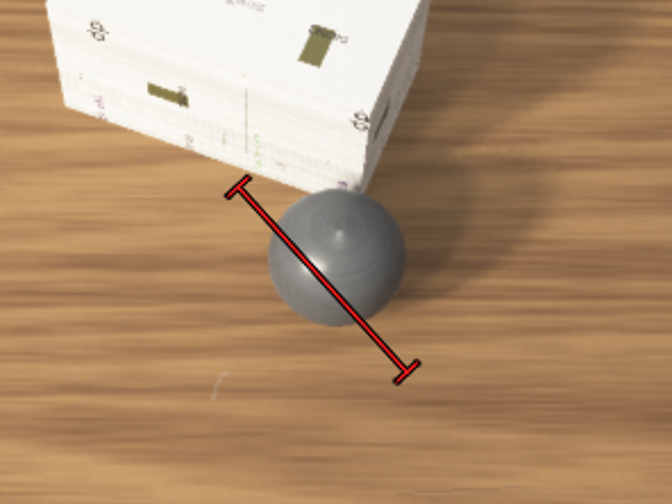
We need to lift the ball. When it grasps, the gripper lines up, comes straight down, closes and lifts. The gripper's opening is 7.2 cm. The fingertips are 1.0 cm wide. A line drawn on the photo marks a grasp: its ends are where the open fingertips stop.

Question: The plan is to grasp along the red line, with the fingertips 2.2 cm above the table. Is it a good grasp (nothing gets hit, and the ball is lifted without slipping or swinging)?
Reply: Yes.
